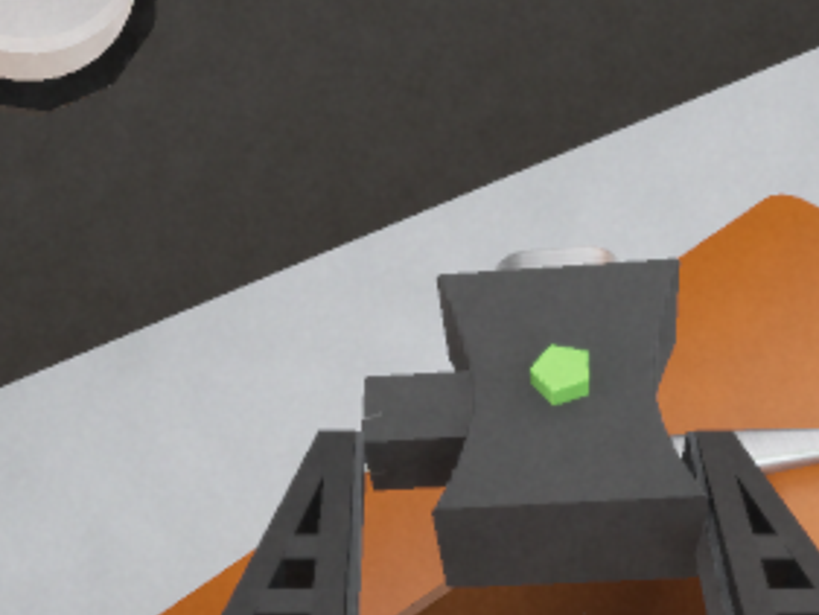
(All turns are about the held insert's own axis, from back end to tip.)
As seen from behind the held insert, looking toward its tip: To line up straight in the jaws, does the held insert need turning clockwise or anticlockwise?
clockwise

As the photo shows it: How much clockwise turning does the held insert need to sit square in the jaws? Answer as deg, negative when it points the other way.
7

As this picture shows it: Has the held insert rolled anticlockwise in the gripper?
yes

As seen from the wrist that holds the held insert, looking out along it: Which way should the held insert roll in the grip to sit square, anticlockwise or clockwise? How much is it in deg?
clockwise, 7°
